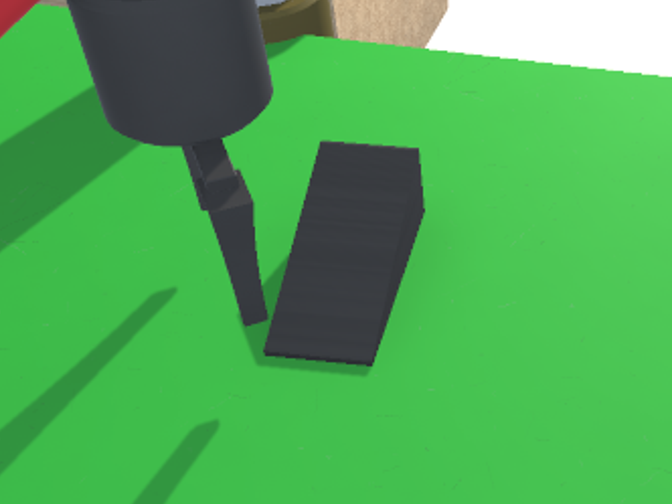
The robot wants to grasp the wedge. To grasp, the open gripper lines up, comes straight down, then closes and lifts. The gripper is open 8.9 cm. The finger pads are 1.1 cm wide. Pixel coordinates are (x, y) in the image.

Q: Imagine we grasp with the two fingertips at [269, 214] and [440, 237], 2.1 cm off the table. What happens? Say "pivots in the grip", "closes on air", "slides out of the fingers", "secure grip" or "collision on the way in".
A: secure grip
